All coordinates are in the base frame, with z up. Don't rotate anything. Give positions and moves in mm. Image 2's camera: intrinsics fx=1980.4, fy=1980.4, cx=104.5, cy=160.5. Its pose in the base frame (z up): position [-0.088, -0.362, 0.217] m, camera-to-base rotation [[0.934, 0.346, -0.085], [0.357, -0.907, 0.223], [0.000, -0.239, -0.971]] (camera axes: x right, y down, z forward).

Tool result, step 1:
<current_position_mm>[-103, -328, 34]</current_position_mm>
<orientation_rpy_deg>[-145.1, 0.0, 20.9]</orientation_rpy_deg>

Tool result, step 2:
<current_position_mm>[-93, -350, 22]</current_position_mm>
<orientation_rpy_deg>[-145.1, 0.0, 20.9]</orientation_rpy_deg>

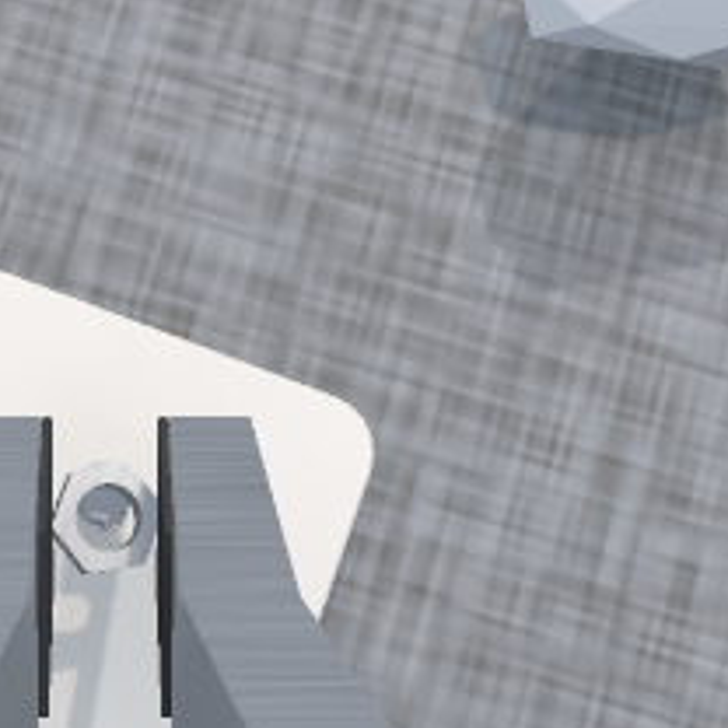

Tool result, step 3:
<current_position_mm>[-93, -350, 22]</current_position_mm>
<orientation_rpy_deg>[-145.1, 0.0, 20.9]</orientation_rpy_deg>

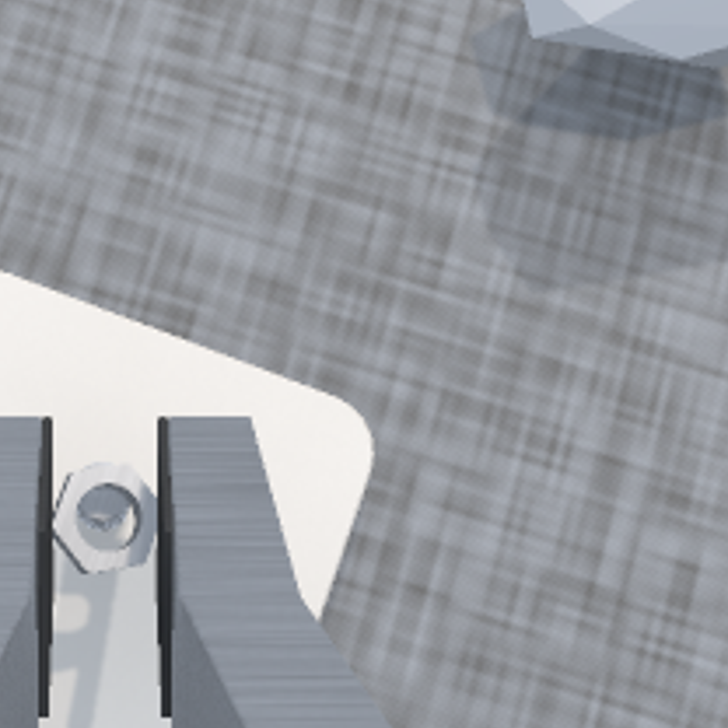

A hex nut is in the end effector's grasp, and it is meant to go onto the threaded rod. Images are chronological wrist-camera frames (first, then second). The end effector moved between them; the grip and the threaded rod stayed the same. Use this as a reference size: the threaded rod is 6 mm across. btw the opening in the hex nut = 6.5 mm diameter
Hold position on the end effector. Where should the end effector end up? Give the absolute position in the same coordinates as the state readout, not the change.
[-93, -350, 22]
